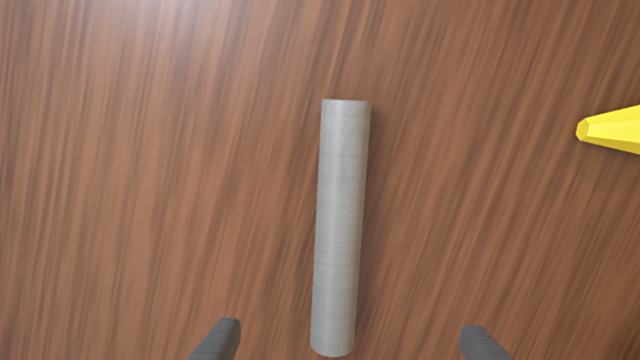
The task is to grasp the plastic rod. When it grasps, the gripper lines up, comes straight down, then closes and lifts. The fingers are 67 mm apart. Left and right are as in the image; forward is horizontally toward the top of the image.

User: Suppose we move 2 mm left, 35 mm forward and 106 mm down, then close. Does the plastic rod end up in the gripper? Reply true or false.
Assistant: true

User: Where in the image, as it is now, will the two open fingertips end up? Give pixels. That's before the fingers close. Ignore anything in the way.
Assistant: [276, 162] and [400, 164]

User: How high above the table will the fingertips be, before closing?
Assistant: 7 mm
